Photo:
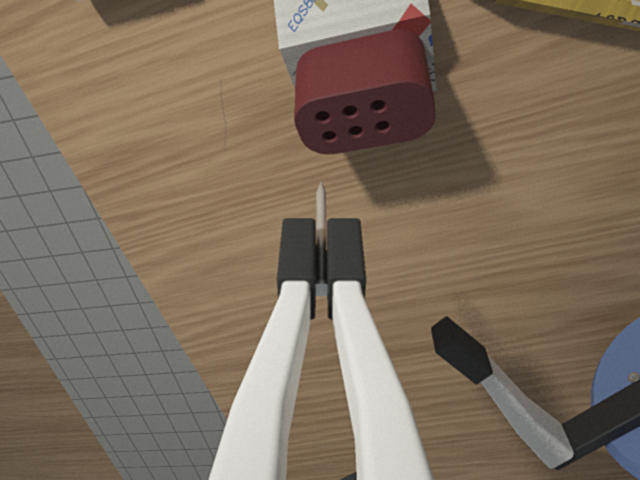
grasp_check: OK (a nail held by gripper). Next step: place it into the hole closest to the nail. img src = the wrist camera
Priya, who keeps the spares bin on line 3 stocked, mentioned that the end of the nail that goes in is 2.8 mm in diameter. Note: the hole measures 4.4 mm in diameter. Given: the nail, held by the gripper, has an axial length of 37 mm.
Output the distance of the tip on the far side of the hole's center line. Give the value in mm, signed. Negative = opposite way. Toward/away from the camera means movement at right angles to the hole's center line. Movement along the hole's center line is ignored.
-0.4
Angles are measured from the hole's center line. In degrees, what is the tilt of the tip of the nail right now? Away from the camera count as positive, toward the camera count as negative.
+4°
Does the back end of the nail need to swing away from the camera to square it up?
Yes
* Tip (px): (321, 182)
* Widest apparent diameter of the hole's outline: 13 px
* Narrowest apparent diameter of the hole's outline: 10 px
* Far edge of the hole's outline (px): (322, 122)
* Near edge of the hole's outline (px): (322, 112)
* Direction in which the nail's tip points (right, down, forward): [0.00, -0.79, 0.61]
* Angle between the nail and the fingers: 13 deg
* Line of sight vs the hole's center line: 43 deg
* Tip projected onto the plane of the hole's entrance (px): (321, 116)
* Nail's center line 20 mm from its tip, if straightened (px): (321, 239)
